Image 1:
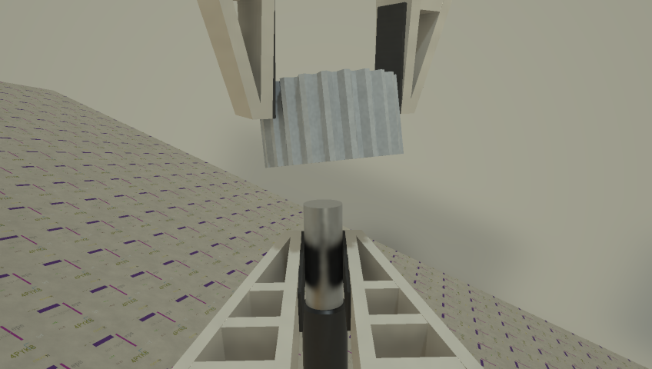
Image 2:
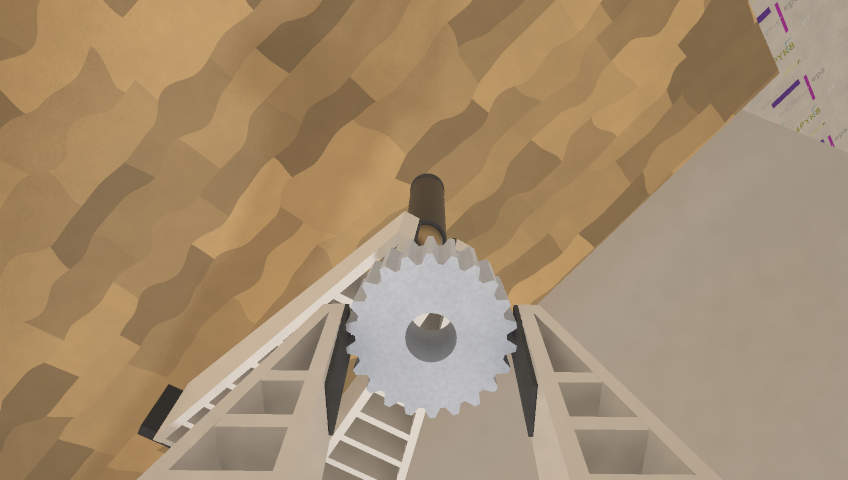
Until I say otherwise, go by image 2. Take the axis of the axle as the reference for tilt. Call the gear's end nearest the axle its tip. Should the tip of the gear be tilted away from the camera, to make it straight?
No
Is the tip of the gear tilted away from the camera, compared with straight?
Yes
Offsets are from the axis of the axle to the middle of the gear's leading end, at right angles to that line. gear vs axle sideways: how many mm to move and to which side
1.9 mm, left
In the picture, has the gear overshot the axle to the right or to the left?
It has overshot to the right.
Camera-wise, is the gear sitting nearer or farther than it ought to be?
farther
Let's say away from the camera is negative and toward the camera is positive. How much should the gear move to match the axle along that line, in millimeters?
+2.4 mm
